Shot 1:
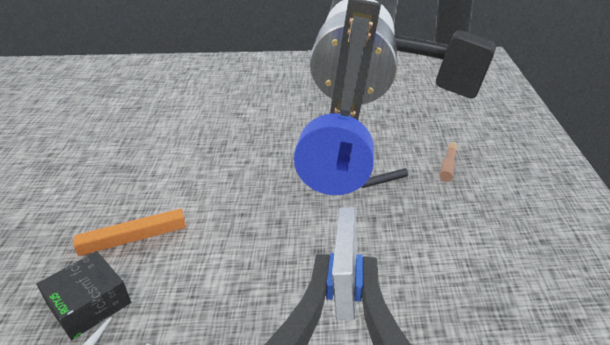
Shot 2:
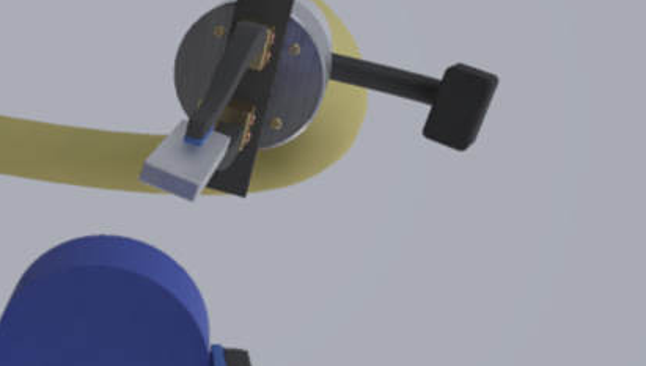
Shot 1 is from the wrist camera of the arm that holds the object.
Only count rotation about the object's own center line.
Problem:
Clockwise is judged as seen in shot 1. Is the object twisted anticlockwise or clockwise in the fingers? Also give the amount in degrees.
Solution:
7° anticlockwise
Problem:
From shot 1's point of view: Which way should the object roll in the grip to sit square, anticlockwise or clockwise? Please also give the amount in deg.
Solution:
7° clockwise
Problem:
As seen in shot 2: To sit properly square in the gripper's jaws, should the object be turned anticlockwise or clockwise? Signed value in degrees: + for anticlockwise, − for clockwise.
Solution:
7
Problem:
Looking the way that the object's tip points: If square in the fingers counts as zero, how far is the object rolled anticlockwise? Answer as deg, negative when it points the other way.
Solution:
7
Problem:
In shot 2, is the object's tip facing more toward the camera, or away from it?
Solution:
Toward
